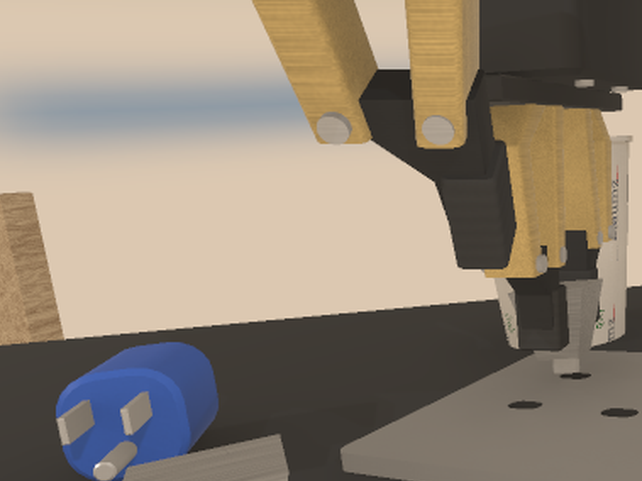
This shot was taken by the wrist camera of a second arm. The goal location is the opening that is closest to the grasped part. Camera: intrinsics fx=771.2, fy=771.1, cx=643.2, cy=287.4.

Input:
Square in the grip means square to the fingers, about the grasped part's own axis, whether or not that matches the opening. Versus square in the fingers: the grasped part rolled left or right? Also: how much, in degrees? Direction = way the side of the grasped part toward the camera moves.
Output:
Unclear from this view: somewhere between 18.0° left and 11.0° right. I'd look again from closer, or from another side.
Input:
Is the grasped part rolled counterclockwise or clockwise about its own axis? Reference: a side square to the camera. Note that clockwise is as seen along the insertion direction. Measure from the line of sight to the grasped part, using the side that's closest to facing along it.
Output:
clockwise
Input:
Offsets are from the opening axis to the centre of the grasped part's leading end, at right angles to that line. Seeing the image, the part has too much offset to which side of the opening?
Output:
The left
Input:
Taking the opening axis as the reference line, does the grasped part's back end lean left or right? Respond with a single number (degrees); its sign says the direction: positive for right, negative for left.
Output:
-0.8
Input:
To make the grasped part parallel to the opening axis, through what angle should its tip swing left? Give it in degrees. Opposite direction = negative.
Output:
0.8
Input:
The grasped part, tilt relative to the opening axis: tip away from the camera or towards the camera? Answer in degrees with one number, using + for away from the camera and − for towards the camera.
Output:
-2.9
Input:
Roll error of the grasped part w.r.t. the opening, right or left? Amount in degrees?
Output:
Can't tell exactly from this view: probably between 2.0° left and 27.0° right. I'd look again from closer, or from another side.
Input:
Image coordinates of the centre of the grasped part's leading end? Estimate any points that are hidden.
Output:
[566, 371]
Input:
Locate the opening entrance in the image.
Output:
[575, 375]
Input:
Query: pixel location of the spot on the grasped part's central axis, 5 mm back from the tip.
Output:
[564, 355]
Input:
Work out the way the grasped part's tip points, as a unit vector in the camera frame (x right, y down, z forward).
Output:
[0.10, 0.99, 0.12]
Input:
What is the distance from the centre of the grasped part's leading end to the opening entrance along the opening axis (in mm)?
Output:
1.1 mm
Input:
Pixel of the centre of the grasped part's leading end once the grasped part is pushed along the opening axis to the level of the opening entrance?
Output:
[567, 375]
